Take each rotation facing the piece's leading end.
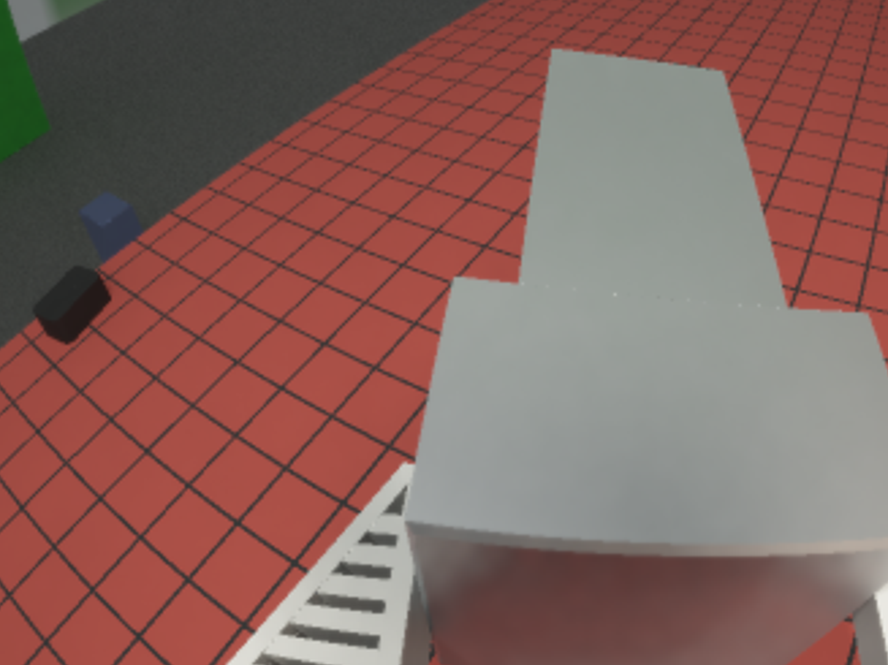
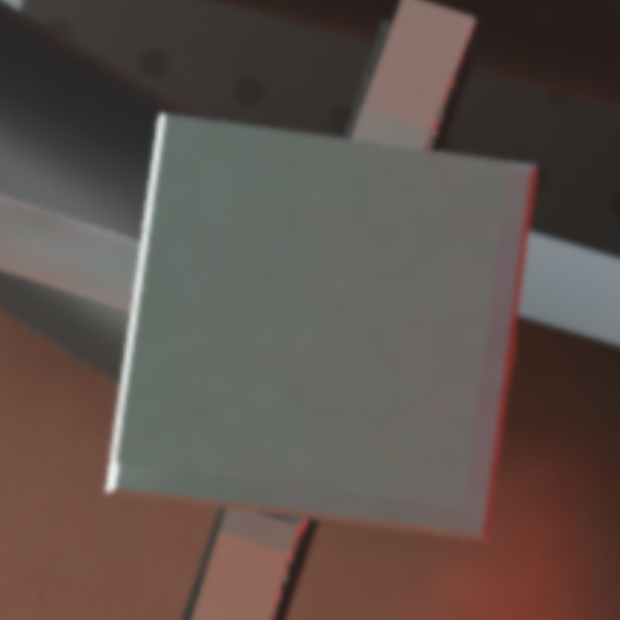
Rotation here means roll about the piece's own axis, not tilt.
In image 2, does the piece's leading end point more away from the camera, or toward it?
Toward

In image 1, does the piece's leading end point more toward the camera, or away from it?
Away

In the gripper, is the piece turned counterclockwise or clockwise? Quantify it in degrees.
Counterclockwise, 11 deg

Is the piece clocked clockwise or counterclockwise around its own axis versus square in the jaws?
Counterclockwise
